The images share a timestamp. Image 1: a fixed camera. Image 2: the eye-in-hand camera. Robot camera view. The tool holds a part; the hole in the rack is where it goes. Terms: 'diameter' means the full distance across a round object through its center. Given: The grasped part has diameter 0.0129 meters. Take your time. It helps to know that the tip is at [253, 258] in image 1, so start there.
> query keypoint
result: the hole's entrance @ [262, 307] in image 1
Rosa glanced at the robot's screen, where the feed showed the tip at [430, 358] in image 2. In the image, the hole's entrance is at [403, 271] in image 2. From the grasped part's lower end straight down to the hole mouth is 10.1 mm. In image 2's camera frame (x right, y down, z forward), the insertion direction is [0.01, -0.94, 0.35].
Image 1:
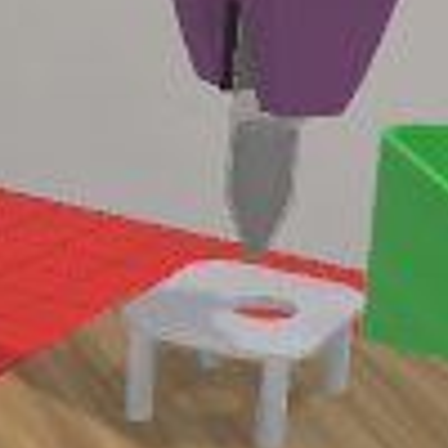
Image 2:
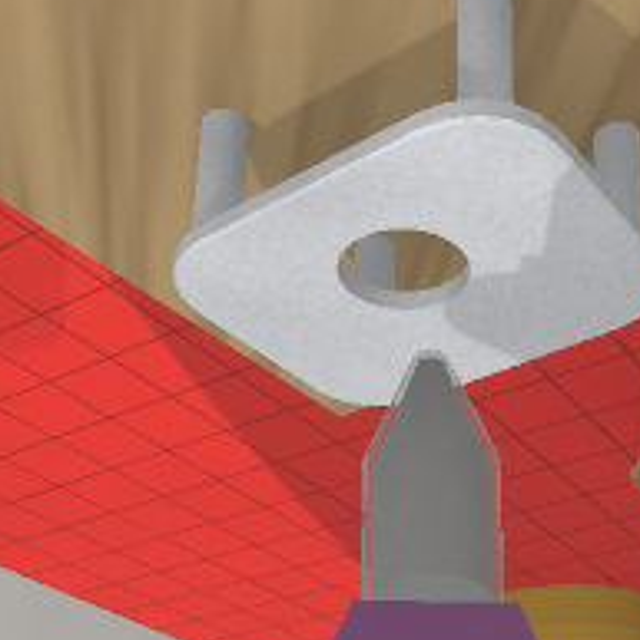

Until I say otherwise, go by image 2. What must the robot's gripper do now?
Move the part 2.8 mm to the left. Then guide it straight in.
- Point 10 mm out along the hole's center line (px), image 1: [267, 257]
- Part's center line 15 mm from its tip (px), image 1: [260, 182]
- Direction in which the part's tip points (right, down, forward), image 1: [-0.13, 0.93, 0.33]
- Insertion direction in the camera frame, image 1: [-0.13, 0.94, 0.31]
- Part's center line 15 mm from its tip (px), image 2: [431, 494]
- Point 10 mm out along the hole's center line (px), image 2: [402, 356]
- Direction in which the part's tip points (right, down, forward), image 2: [0.00, -0.93, 0.37]
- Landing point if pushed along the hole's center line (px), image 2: [431, 272]
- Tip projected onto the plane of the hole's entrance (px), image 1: [249, 308]
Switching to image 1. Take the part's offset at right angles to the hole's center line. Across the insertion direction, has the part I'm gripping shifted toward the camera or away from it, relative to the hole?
It has shifted toward the camera.
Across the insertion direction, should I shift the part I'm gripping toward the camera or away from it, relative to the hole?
I should shift it away from the camera.
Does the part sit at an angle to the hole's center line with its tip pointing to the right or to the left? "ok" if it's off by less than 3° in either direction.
ok
